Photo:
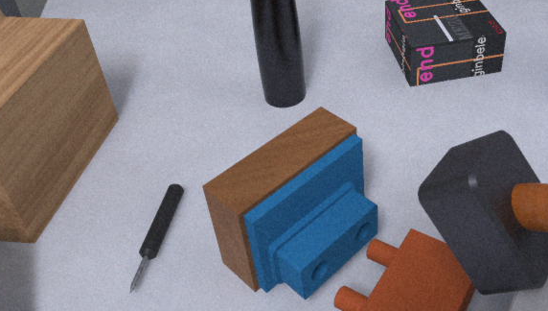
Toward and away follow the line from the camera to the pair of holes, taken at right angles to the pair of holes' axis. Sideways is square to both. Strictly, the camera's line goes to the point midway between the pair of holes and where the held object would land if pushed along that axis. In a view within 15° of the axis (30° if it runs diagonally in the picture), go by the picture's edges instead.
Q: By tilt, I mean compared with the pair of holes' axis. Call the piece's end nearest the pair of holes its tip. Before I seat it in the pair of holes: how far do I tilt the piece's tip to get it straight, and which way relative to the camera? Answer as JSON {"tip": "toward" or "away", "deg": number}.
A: {"tip": "away", "deg": 7}
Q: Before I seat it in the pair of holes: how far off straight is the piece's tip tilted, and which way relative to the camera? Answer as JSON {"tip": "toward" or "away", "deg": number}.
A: {"tip": "toward", "deg": 7}
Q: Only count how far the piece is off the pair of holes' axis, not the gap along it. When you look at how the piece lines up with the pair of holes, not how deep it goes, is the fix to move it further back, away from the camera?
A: Yes
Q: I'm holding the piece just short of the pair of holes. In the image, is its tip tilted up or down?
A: Down
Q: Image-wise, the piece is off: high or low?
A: Low
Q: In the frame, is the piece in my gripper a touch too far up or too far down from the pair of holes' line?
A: down
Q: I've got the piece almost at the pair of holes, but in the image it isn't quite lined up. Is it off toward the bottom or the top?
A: bottom
